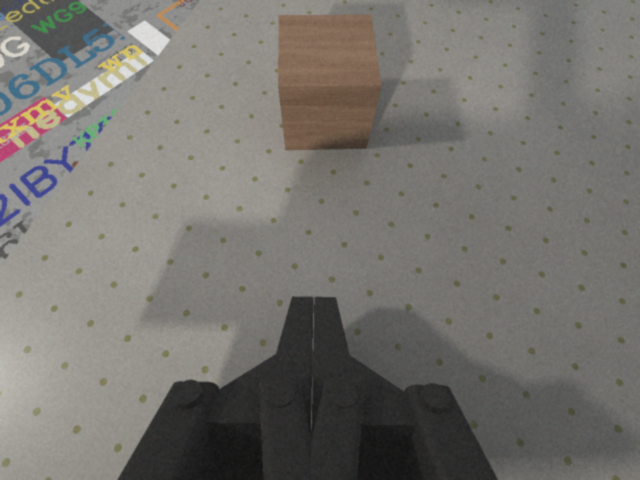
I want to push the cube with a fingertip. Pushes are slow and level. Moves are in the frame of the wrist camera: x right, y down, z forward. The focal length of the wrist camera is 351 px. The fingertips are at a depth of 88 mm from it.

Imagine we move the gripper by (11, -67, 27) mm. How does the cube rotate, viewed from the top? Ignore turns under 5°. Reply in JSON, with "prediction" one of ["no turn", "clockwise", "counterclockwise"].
{"prediction": "counterclockwise"}

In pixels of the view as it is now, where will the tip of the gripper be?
(347, 104)

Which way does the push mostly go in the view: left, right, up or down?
up

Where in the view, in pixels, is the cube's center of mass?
(325, 86)

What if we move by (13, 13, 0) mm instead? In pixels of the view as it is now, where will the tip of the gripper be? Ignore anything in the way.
(365, 379)
